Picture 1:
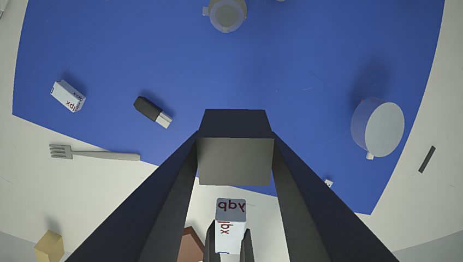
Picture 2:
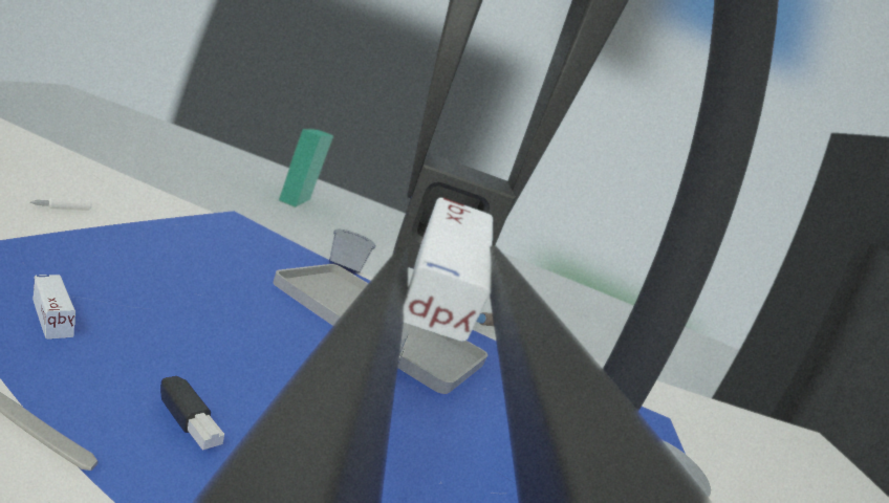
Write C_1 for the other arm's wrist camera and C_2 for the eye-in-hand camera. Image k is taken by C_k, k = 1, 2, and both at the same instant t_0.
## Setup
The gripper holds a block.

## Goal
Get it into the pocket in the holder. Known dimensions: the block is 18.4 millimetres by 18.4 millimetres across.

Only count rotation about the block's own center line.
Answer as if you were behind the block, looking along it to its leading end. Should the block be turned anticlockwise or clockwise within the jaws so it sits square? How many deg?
19° anticlockwise
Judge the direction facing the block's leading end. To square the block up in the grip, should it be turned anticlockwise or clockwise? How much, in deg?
19° clockwise
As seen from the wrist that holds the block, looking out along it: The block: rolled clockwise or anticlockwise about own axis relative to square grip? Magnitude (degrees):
19° clockwise
